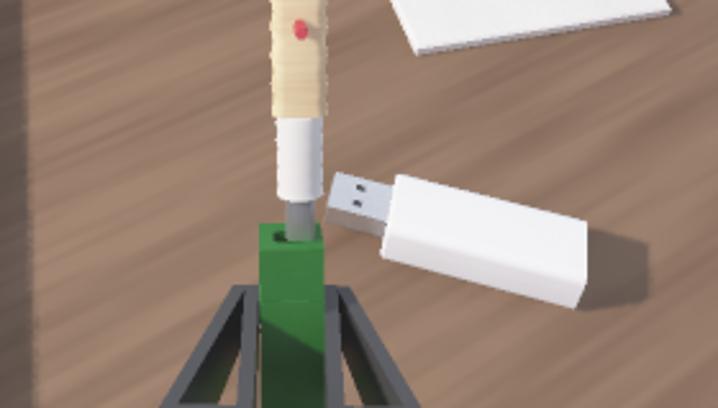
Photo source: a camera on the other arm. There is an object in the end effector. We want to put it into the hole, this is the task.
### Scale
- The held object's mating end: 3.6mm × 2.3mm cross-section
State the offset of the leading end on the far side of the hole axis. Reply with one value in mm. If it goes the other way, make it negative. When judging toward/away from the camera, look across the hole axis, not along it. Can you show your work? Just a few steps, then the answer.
Leading end at (300, 236), hole at (290, 236)
Gap along the axis ≈ 0.2 mm
Pushed straight in, it lands at (300, 237)
Its miss has a component of 1.8 px towards the camera
Scale that way ≈ 4.25 px/mm
Offset = 1.8 / 4.25 = 0.4 mm
Answer: -0.4
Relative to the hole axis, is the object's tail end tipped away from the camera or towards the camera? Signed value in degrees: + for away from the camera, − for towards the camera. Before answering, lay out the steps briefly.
Leading end at (300, 236)
20 mm back along its center line: (299, 76)
If it were straight, that would be at (299, 77)
The difference has a component of 1.6 px away from the camera
At about 3.05 px/mm, that's 1.6 / 3.05 = 0.5 mm
Its tail end leans asin(0.5 / 20) = 1° that way, so its leading end points towards the camera
Answer: 1
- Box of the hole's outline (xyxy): [273, 229, 307, 242]
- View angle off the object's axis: 63°
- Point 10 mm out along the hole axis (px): (290, 157)
